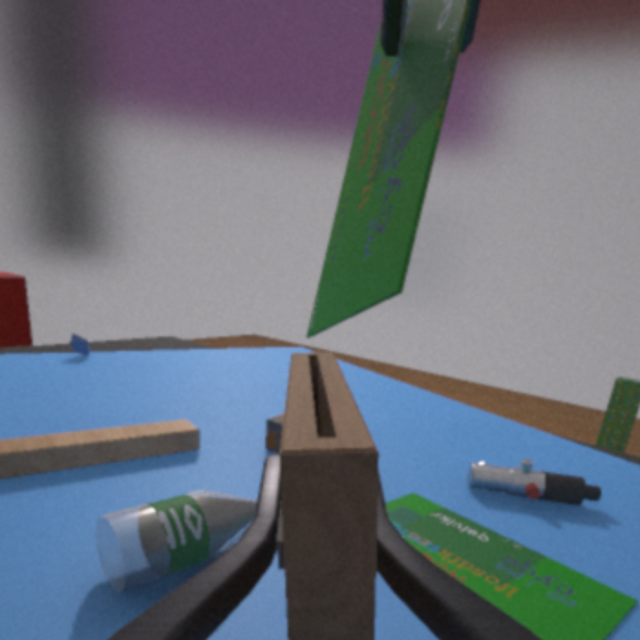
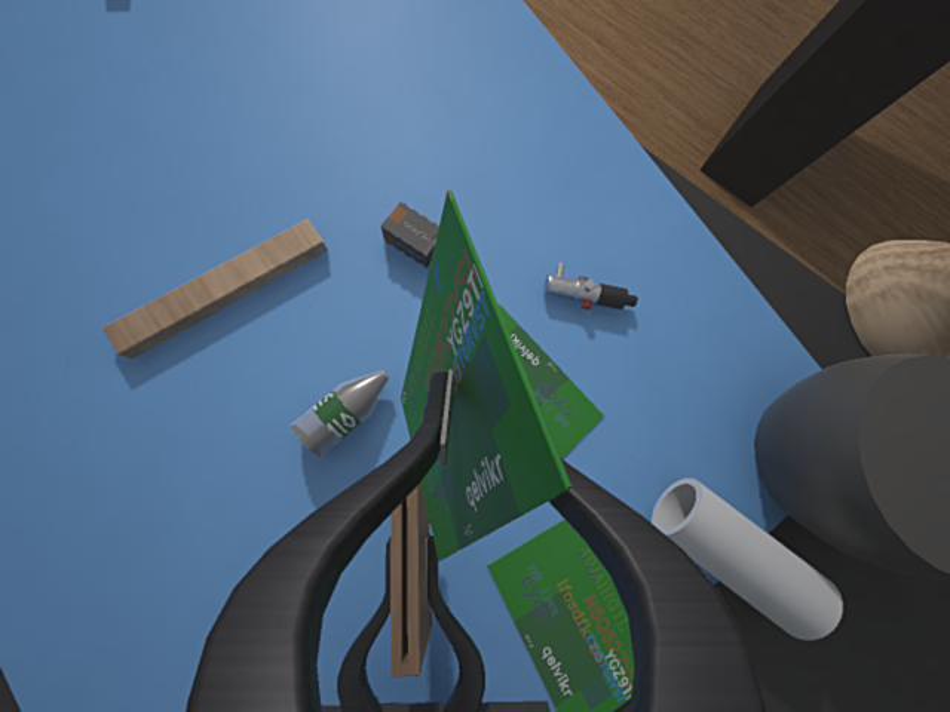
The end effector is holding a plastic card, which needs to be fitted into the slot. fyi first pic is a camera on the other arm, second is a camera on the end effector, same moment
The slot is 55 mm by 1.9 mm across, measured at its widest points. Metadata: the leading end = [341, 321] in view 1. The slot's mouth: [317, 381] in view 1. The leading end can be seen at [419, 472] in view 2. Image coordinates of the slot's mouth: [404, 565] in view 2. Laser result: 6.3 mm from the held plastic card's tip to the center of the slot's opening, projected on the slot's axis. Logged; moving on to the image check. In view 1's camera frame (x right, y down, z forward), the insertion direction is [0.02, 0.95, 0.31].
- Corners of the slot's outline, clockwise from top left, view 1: [308, 355], [317, 354], [336, 436], [317, 436]
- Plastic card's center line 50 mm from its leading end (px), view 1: [399, 78]
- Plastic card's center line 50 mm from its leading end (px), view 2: [449, 408]
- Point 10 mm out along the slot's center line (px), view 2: [398, 573]
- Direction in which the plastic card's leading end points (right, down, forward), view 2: [-0.25, 0.52, 0.82]
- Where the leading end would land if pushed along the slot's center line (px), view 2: [421, 471]
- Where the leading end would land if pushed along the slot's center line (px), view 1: [341, 352]

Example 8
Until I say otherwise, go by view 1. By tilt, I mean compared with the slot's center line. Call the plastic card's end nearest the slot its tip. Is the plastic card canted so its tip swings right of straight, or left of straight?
Left

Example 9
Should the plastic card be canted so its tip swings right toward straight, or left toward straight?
Right

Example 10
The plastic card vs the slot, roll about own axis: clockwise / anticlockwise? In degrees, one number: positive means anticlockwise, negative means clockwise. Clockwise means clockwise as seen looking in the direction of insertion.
12

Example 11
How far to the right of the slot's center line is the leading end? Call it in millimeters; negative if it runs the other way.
4.2

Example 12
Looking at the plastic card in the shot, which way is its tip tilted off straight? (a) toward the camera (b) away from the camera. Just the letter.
a

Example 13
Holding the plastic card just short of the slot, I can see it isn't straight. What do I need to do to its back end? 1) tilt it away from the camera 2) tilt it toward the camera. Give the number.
2

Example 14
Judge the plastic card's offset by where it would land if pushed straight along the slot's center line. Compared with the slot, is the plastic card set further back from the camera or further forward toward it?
Further back

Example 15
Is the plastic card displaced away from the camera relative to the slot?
Yes

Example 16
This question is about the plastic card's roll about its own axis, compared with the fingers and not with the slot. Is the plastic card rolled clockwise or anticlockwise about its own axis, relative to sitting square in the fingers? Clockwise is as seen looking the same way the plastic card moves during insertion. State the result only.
Anticlockwise
